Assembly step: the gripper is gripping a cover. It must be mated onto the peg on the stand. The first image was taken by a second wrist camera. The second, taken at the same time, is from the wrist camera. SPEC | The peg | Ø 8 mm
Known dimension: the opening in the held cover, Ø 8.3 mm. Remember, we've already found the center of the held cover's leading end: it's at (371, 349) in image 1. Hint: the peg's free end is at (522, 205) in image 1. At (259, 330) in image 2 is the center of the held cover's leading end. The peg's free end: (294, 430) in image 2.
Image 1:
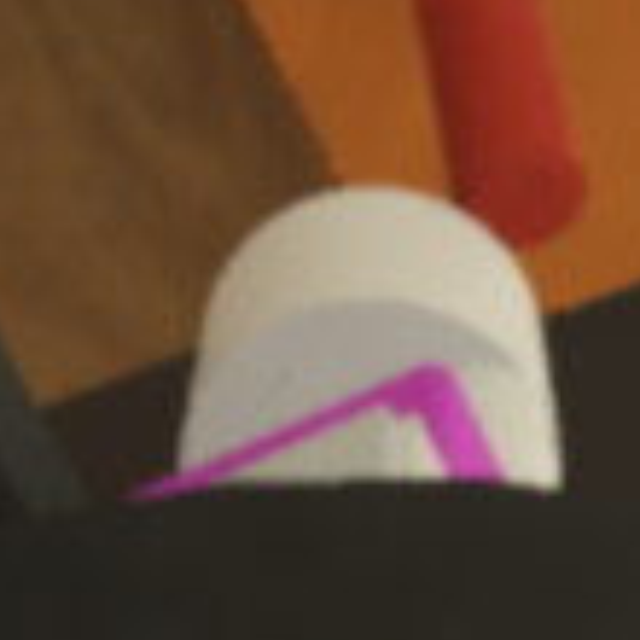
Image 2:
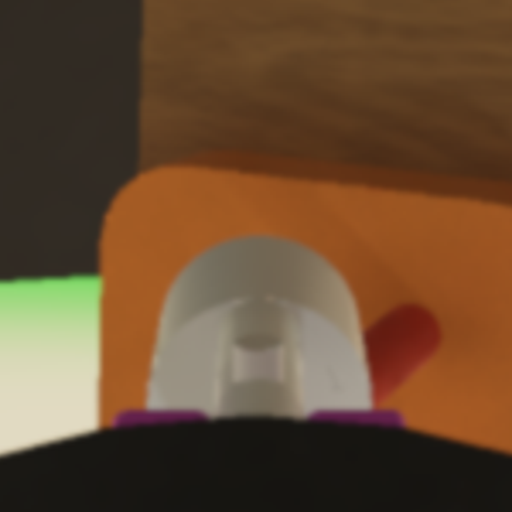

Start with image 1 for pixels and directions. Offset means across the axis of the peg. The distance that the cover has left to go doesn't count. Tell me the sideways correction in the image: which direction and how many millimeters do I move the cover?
Right, 10.3 mm

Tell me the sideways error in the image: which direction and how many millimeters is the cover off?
Left, 10.3 mm

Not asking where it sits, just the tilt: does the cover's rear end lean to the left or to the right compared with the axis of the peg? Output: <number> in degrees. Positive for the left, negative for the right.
2

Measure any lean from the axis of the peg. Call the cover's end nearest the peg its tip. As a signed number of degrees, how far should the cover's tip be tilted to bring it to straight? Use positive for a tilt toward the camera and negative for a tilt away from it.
+22°

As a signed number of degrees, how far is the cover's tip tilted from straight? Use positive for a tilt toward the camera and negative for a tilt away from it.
-22°

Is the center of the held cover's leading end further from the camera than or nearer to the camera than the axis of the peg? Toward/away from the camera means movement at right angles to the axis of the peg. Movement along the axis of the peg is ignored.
further

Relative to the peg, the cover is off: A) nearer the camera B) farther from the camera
B
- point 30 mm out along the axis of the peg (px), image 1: (603, 559)
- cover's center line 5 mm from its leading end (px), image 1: (371, 377)
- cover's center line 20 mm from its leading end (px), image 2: (259, 401)
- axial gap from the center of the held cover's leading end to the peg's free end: 3.7 mm
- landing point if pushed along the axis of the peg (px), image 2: (272, 321)
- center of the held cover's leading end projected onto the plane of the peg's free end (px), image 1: (365, 309)
